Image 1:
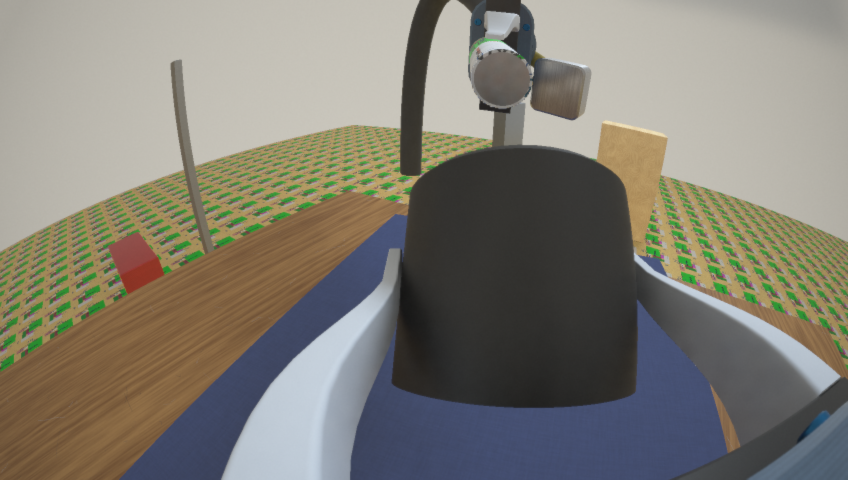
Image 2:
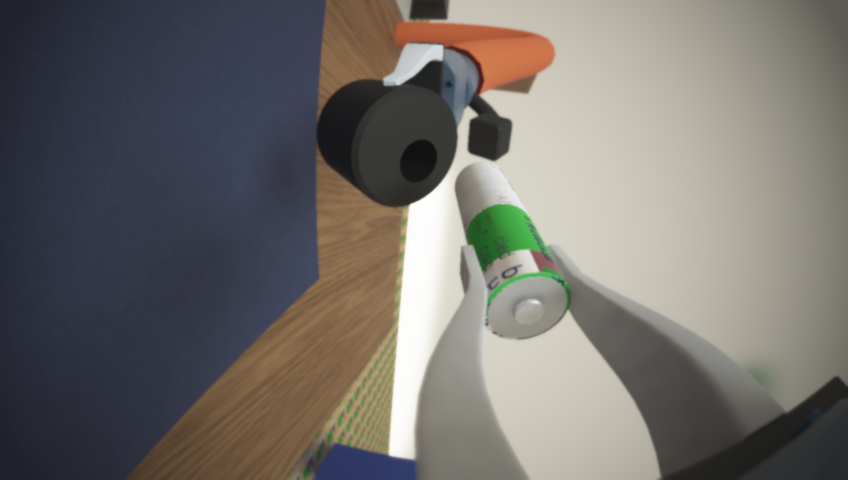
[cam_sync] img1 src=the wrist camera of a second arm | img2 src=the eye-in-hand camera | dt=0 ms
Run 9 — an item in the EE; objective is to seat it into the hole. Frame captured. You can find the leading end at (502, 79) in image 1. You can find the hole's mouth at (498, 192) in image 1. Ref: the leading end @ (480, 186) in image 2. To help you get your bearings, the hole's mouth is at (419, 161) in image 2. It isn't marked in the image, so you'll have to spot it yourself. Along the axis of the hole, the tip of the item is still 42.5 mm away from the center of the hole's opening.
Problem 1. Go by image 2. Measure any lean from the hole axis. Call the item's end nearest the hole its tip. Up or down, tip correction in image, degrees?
Down 16.3°
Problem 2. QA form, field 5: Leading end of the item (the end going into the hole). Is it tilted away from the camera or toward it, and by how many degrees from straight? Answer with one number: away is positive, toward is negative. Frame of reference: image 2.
30.7°
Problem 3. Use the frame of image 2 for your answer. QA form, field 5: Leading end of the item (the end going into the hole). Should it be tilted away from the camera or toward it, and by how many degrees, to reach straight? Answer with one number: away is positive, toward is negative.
-30.7°
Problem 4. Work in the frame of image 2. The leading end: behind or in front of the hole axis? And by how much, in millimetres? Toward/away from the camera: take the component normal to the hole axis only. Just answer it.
in front, 1.0 mm
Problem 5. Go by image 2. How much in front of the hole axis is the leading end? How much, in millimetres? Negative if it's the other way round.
1.0
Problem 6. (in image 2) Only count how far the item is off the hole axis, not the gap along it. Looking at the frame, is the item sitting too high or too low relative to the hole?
Too high
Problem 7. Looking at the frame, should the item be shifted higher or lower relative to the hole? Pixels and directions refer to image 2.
Lower
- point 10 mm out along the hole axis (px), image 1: (497, 160)
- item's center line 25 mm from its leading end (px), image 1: (496, 68)
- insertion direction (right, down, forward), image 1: [-0.08, 0.95, -0.30]
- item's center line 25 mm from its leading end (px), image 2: (492, 215)
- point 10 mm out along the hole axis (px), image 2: (431, 167)
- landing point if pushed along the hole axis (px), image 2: (419, 156)
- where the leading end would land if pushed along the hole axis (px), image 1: (507, 192)
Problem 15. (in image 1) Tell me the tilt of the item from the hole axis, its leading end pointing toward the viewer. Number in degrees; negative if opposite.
34.1
